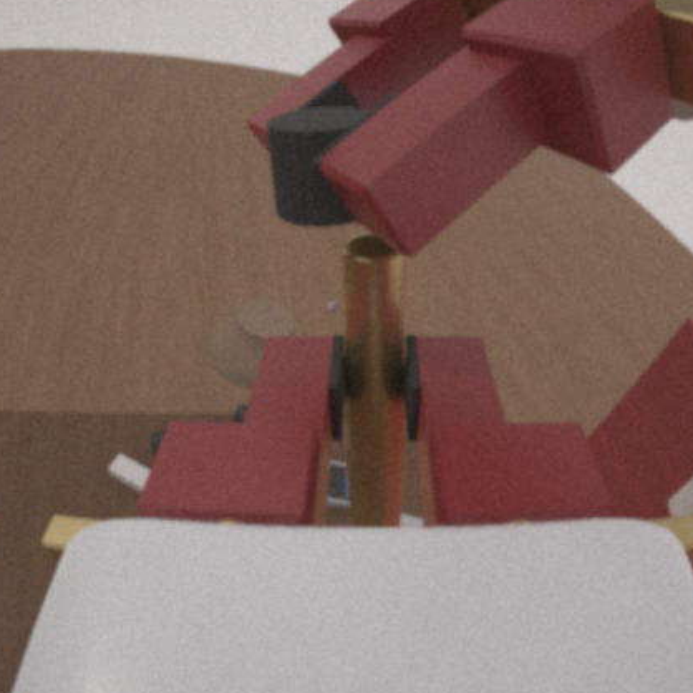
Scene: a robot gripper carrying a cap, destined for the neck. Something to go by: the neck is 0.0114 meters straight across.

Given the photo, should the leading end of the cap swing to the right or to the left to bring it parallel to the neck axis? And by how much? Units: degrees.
Left, 1°

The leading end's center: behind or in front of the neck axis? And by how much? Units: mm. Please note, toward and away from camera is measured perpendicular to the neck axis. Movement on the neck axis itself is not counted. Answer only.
Behind, 3 mm

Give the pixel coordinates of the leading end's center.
[326, 206]

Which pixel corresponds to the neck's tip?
[373, 245]

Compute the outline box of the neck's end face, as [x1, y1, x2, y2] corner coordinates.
[341, 231, 405, 260]

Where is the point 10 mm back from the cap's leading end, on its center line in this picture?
[322, 152]

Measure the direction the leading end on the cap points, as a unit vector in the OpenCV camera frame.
[0.02, 0.75, 0.66]

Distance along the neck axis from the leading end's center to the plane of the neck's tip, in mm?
7 mm

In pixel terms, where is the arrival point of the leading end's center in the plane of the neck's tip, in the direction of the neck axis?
[328, 239]

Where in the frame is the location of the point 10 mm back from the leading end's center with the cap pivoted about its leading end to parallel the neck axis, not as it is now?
[323, 152]
